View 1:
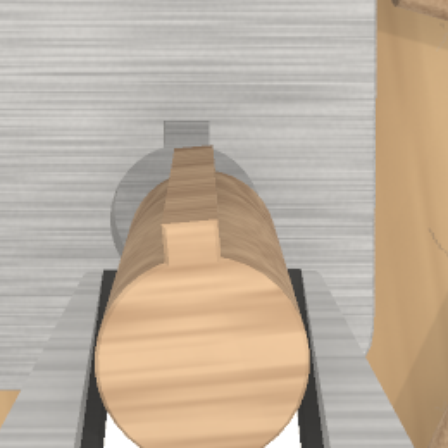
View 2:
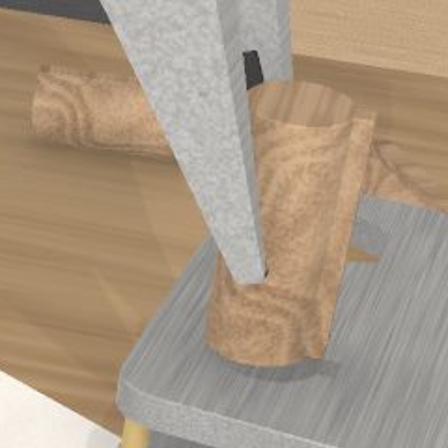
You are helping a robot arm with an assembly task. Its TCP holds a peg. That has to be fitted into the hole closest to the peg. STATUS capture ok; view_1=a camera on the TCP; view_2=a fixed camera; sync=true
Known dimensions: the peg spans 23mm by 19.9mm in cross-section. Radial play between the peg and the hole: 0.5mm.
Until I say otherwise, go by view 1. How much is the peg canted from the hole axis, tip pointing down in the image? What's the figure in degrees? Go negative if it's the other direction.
0
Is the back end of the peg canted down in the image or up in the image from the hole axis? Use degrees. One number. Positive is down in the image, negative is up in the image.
0
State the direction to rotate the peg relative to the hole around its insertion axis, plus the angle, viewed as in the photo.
clockwise, 5°
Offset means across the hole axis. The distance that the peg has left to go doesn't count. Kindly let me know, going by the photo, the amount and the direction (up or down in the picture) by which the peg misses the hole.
Down, 2 mm
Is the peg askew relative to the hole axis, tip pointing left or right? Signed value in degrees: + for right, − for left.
-1
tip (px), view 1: (202, 242)
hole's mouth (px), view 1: (186, 219)
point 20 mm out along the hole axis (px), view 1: (182, 253)
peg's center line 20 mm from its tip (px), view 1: (202, 281)
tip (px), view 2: (255, 340)
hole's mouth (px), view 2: (268, 352)
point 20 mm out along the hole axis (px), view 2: (287, 261)
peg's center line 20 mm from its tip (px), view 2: (273, 248)
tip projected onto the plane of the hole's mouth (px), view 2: (253, 354)
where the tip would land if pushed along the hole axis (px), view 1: (202, 237)
